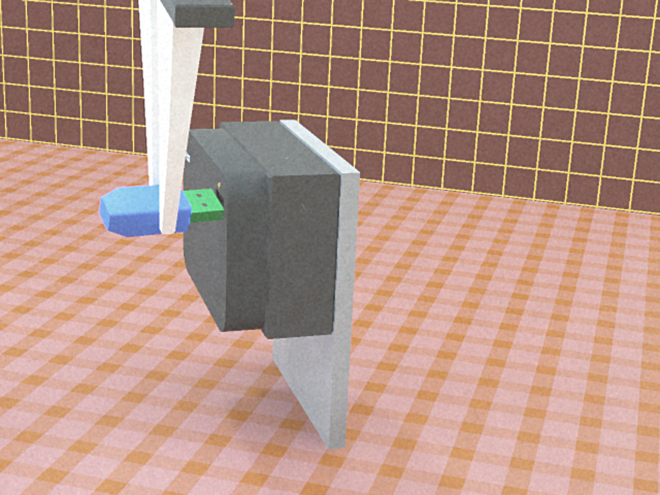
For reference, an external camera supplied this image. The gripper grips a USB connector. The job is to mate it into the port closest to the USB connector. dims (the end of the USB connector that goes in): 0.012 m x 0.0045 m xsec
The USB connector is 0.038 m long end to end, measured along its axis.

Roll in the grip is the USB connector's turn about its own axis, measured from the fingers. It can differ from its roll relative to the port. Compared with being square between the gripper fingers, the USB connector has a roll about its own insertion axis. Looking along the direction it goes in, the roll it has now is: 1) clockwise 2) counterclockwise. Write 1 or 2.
1
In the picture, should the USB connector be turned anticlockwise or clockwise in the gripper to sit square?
anticlockwise
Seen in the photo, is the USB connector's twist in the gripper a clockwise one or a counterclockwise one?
It's a clockwise twist.
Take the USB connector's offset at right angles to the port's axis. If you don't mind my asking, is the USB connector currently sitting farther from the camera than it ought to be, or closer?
closer
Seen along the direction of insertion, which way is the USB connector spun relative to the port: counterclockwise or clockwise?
It's spun clockwise.
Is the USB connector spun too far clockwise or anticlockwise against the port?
clockwise
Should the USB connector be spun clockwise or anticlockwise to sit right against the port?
anticlockwise
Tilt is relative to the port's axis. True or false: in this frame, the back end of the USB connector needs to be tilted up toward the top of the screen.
True
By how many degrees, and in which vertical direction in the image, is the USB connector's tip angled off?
2° up
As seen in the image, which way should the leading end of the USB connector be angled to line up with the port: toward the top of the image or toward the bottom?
bottom
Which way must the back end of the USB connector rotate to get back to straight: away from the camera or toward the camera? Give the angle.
Away from the camera, 10°
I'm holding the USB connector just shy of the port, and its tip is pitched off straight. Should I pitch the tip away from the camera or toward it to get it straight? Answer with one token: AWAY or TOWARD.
TOWARD
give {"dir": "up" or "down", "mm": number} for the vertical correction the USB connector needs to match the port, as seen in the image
{"dir": "up", "mm": 1.3}
